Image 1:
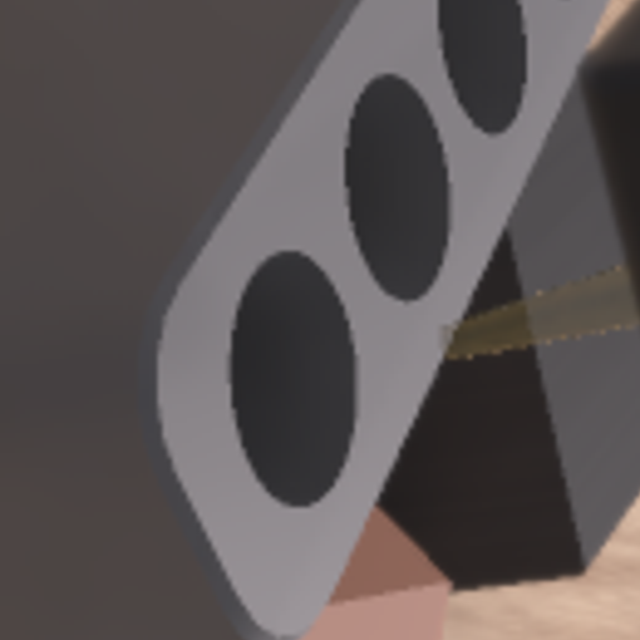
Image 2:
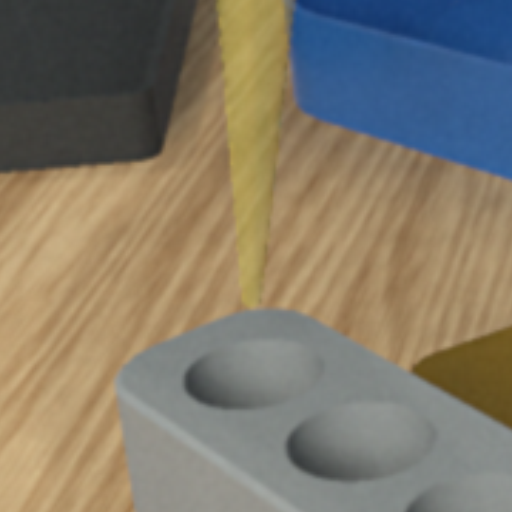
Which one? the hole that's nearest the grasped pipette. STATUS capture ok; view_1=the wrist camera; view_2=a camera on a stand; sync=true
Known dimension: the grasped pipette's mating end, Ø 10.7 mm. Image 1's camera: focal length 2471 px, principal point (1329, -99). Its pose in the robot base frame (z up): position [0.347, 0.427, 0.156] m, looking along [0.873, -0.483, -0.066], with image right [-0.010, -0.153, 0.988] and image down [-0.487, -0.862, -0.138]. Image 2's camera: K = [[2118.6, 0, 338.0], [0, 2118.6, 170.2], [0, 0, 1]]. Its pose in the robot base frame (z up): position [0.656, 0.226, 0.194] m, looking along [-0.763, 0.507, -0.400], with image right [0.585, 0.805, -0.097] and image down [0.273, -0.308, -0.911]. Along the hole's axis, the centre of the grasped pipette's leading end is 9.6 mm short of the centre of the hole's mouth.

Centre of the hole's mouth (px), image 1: (296, 377)
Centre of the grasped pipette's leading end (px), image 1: (446, 343)
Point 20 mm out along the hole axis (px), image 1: (599, 338)
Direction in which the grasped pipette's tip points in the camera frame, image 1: [-0.97, 0.25, -0.07]
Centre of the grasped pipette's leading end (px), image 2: (251, 301)
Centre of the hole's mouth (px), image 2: (253, 373)
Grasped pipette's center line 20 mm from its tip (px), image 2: (254, 147)
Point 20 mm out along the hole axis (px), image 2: (233, 216)
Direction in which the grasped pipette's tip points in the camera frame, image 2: [-0.03, 0.86, 0.51]
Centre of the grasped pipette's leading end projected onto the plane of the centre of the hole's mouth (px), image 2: (261, 376)
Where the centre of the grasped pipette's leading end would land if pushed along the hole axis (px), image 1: (301, 362)
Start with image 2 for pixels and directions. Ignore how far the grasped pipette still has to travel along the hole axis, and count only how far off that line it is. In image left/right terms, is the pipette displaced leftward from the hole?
No
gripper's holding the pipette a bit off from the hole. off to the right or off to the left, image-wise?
to the right
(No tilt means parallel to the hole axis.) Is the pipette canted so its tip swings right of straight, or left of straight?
Left
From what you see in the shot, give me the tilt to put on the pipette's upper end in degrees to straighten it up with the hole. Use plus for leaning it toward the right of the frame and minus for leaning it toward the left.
-7°
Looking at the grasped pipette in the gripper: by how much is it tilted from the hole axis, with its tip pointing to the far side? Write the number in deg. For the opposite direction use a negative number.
7
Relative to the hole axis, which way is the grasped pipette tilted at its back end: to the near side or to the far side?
Near side
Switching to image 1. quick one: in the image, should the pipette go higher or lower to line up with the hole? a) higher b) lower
b
